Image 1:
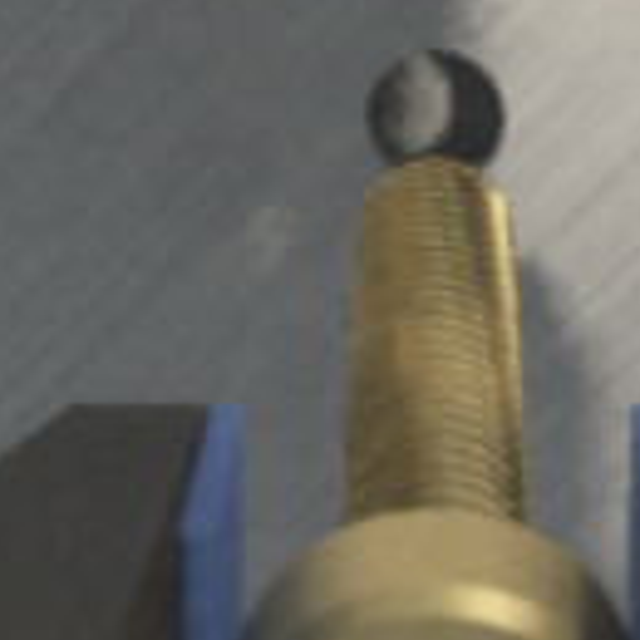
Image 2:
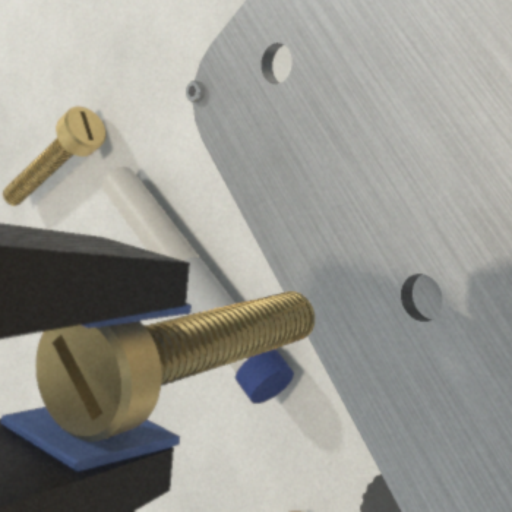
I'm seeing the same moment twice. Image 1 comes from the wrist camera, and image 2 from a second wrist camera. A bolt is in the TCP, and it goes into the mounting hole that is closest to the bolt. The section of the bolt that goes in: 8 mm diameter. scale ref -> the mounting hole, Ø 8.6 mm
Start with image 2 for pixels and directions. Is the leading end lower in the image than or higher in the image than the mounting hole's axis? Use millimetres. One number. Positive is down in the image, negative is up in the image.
0.0
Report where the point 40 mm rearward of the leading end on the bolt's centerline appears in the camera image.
[131, 361]
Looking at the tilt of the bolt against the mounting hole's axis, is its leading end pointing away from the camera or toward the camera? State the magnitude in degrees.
away, 11°
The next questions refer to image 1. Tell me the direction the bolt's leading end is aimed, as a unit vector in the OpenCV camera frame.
[0.00, -0.40, 0.92]
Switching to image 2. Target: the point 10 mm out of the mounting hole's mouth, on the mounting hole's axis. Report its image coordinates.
[386, 302]
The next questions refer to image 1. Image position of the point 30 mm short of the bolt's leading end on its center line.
[434, 514]
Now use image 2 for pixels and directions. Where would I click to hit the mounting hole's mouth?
[421, 297]
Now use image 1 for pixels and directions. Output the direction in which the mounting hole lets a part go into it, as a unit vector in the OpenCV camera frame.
[0.00, -0.20, 0.98]
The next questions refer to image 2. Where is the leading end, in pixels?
[293, 315]
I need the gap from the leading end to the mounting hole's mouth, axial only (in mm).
33.6 mm
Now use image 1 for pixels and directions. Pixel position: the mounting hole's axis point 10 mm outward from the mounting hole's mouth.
[435, 148]
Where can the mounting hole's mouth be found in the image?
[435, 119]
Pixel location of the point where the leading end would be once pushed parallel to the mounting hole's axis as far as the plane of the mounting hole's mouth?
[435, 119]
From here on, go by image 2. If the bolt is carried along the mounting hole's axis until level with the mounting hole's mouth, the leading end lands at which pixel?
[421, 297]
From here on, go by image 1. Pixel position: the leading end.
[434, 229]
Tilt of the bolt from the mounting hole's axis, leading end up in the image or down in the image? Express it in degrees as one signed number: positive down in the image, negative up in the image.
-12
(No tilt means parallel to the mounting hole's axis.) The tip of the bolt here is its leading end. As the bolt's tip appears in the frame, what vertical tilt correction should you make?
Tip tilted down
